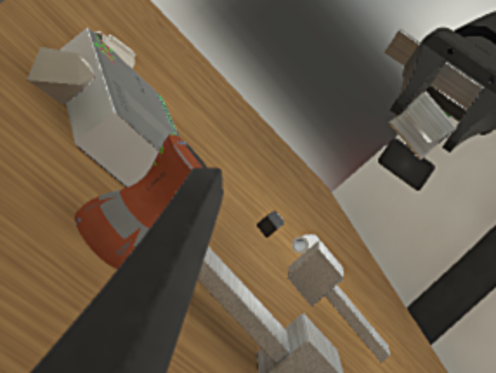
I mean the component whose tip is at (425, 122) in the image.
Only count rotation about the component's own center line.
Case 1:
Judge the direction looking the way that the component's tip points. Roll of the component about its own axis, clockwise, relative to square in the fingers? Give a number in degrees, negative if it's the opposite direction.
-14

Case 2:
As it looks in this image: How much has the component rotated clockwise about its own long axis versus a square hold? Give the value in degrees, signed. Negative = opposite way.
14

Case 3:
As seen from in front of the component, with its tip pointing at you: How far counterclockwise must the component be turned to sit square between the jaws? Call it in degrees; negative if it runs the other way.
14

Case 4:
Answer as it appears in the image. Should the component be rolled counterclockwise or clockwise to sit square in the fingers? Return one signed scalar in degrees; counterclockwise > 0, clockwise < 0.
14
